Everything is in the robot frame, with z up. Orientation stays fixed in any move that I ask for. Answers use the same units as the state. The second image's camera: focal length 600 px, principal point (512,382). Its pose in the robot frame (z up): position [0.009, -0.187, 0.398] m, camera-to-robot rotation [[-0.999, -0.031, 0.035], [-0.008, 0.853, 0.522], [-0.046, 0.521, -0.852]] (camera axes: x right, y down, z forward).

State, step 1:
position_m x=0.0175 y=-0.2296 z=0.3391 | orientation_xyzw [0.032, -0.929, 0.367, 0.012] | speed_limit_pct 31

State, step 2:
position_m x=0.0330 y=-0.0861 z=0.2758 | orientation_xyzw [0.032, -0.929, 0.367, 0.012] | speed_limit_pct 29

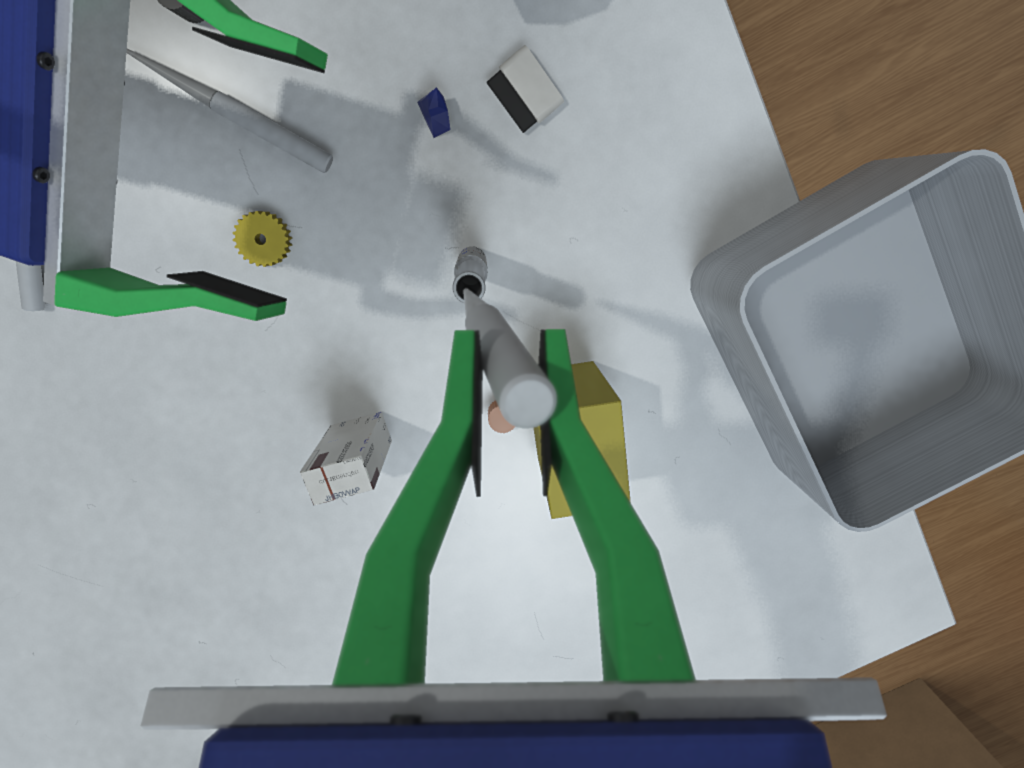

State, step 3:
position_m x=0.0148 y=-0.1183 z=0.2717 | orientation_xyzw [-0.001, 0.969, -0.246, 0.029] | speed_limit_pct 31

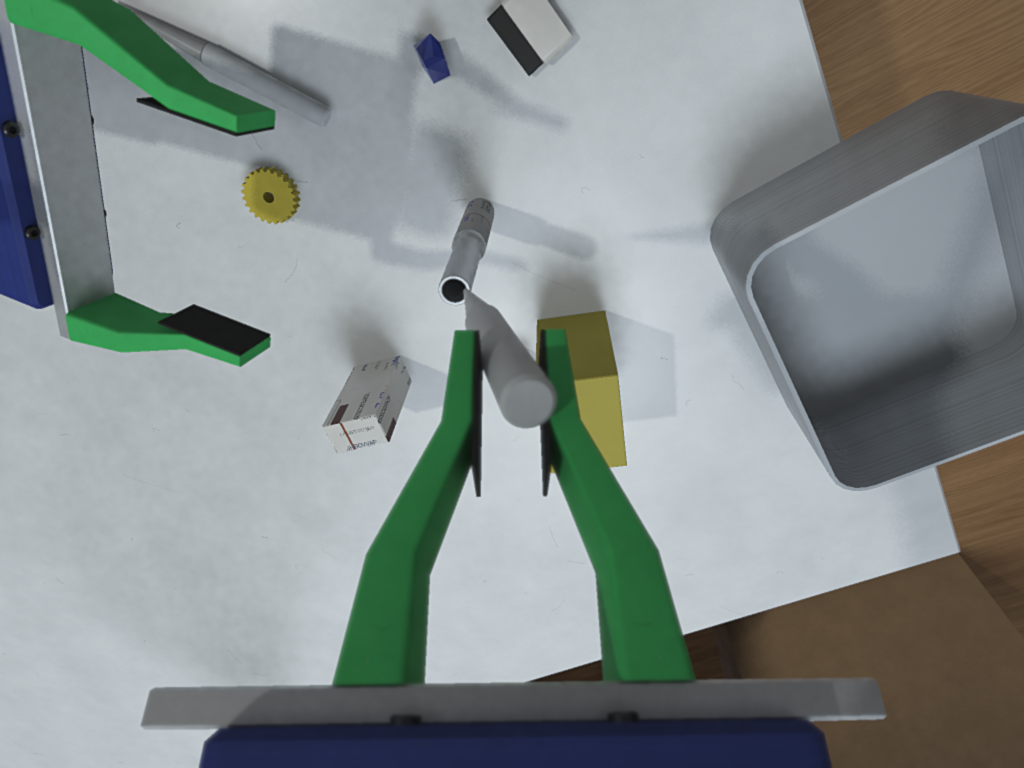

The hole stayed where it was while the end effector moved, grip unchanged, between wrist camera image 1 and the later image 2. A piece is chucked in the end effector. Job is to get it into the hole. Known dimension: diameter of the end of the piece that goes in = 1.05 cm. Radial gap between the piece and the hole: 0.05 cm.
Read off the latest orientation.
[-0.001, 0.969, -0.246, 0.029]
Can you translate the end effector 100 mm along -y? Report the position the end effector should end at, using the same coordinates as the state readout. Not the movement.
x=0.0148 y=-0.2183 z=0.2717
